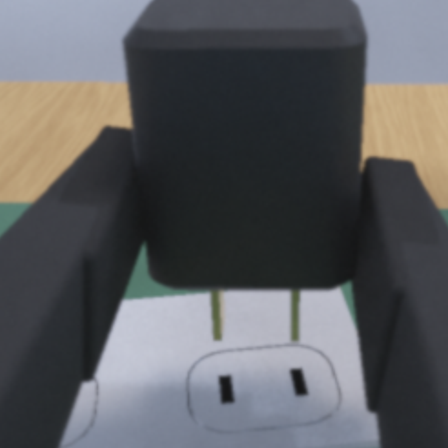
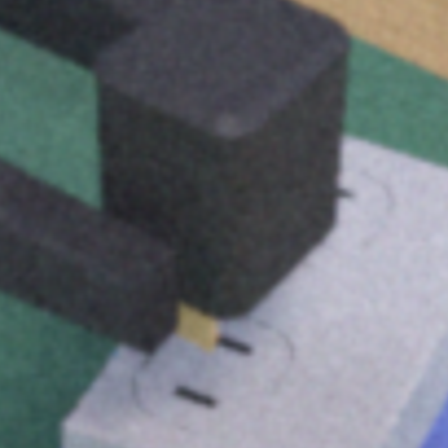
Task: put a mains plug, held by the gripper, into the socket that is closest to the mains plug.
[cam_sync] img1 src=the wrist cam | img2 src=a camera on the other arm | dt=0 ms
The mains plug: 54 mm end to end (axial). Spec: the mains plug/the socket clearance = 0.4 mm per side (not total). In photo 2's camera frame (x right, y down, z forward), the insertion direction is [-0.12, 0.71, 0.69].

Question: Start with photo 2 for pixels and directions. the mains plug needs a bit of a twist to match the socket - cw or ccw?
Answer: ccw
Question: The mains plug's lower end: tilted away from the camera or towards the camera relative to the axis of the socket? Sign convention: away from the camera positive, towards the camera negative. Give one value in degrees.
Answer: 0
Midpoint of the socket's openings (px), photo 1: (262, 385)
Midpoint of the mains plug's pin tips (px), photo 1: (257, 331)
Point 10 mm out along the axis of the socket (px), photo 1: (261, 339)
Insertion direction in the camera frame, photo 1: [0.01, 0.88, 0.47]
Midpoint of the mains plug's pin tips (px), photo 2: (220, 318)
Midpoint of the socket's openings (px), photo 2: (213, 370)
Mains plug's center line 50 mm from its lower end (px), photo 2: (225, 64)
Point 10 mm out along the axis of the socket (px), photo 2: (214, 326)
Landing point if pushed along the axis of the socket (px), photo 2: (219, 369)
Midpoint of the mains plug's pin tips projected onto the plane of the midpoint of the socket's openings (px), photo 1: (258, 383)
